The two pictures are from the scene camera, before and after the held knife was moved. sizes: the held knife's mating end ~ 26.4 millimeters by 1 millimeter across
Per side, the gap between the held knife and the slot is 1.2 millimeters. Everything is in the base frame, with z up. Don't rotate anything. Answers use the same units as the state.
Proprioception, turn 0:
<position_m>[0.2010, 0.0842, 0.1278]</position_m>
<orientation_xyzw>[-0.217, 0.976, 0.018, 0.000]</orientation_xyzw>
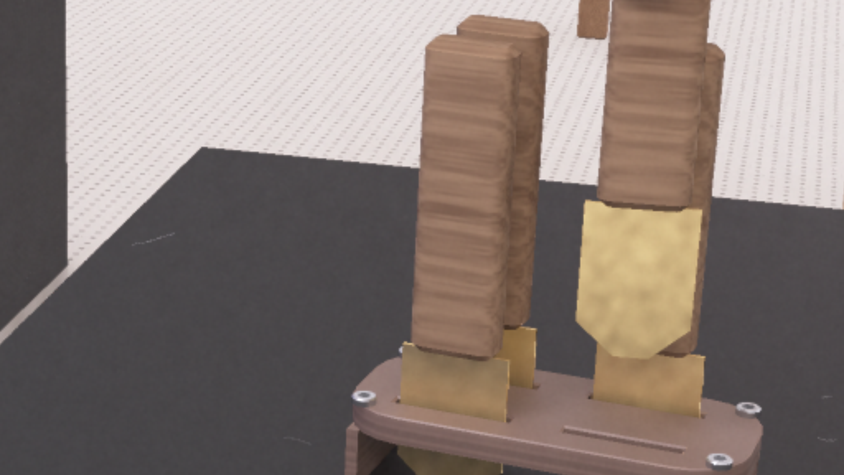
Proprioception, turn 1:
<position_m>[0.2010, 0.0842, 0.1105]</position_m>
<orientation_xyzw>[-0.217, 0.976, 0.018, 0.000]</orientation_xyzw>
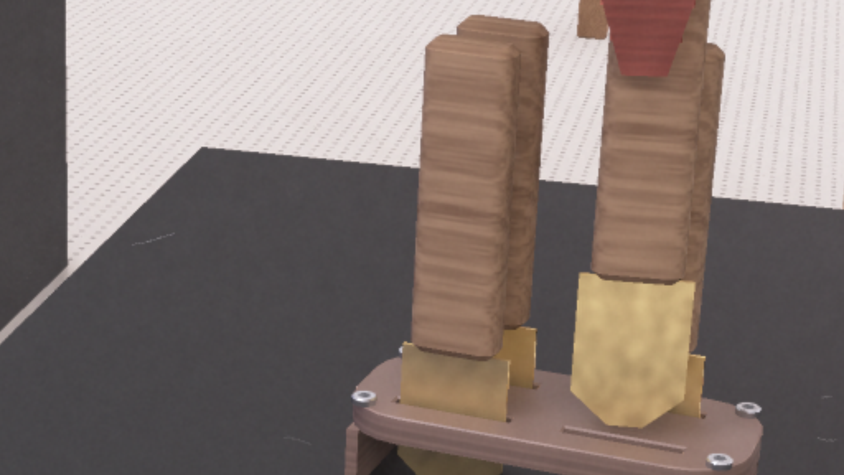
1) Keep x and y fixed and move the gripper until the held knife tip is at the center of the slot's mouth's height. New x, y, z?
[0.2010, 0.0842, 0.1083]
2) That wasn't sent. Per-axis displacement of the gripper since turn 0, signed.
[0.0000, 0.0000, -0.0173]
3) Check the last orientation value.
[-0.217, 0.976, 0.018, 0.000]
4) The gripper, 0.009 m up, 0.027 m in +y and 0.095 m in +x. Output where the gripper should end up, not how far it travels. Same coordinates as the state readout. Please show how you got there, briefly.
Now at [0.2010, 0.0842, 0.1105]
Move by [0.0950, 0.0270, 0.0090]
x: 0.2010 + 0.0950 = 0.2960
y: 0.0842 + 0.0270 = 0.1112
z: 0.1105 + 0.0090 = 0.1195
=> [0.2960, 0.1112, 0.1195]
